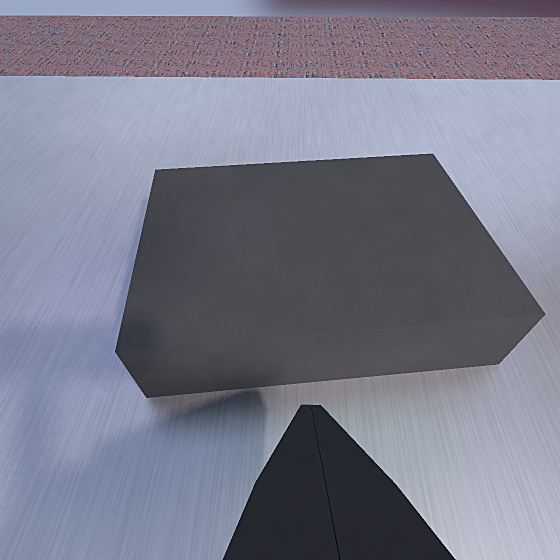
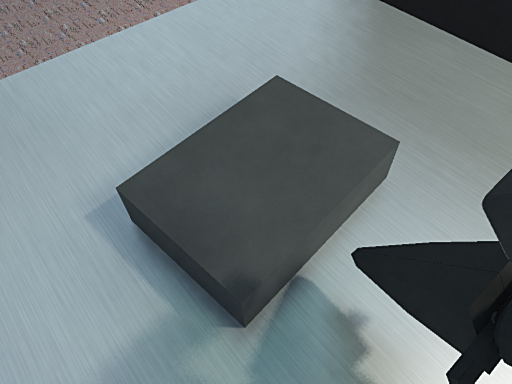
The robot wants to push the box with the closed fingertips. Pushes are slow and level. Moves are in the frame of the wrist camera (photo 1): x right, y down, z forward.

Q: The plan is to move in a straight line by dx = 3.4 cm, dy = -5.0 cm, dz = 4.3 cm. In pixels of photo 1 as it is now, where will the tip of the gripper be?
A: [371, 282]

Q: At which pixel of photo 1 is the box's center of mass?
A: [310, 257]

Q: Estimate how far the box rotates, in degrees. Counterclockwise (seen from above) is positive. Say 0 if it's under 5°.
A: 15

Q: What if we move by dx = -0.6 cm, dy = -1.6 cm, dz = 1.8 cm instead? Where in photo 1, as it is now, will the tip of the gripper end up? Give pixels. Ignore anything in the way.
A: [293, 361]

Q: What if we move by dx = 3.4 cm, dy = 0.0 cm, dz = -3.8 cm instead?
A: [444, 465]

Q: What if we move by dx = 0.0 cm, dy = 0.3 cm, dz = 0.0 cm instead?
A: [310, 424]

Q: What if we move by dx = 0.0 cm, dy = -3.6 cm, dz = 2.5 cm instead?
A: [305, 314]
